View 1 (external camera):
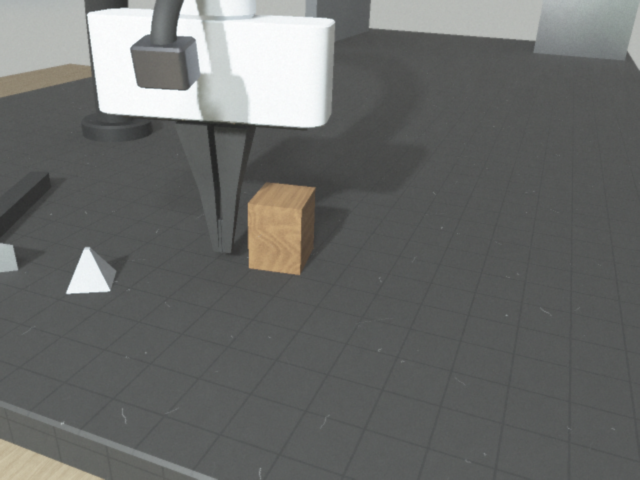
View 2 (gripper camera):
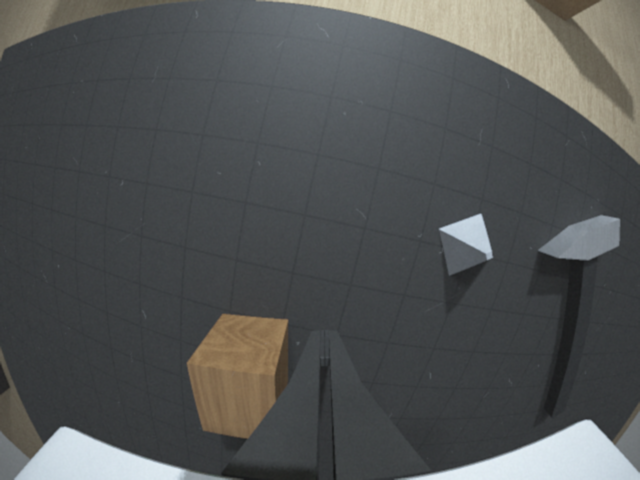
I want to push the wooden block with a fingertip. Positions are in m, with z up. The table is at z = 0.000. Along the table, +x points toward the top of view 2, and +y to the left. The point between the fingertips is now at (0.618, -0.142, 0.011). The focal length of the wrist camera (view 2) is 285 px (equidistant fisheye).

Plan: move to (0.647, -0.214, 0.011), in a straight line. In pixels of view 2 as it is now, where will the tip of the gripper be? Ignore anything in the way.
(450, 283)

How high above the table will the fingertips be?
0.011 m

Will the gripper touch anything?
No
